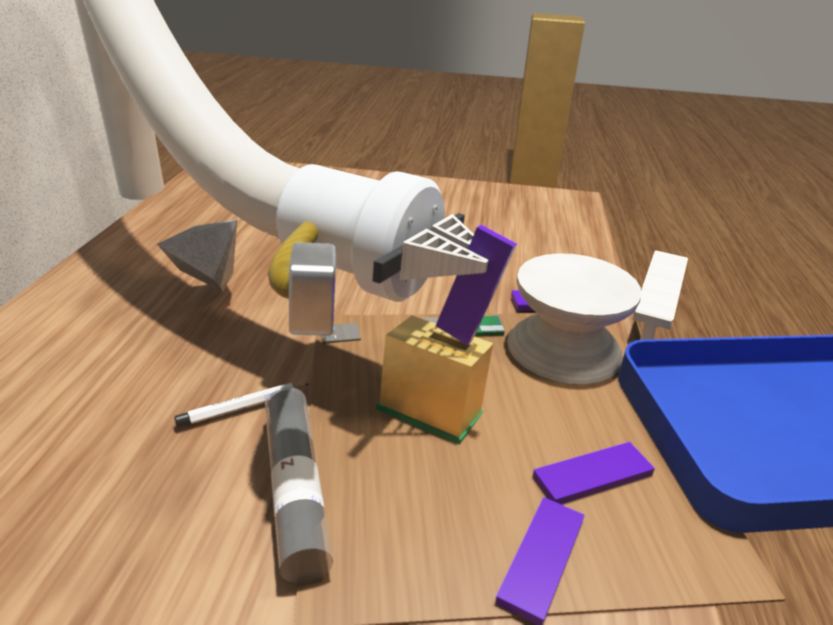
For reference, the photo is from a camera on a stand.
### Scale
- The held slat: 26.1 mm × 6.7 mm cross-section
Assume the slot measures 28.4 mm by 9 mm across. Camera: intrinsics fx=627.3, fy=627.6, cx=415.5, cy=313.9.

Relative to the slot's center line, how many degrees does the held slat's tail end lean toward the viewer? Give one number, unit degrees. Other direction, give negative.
2
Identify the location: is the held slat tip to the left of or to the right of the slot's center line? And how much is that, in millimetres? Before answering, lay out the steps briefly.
Tip at (453, 334), slot at (449, 341)
Gap along the axis ≈ 6.0 mm
Pushed straight in, it lands at (452, 342)
Its miss has a component of 2.9 px to the right
Scale that way ≈ 1.48 px/mm
Offset = 2.9 / 1.48 = 2.0 mm
Answer: 2.0 mm right
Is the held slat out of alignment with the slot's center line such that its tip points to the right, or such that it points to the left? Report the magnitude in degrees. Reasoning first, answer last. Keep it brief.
Tip at (453, 334)
50 mm back along its center line: (480, 271)
If it were straight, that would be at (463, 266)
The difference has a component of 18.3 px to the right
At about 1.58 px/mm, that's 18.3 / 1.58 = 11.6 mm
Its tail end leans asin(11.6 / 50) = 13° that way, so its tip points to the left
Answer: 13° left
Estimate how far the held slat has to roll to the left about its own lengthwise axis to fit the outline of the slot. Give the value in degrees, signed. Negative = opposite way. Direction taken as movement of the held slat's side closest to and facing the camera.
1
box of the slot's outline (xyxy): [427, 332, 471, 350]
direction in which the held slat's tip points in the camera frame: [-0.32, 0.81, 0.50]
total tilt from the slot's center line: 14°
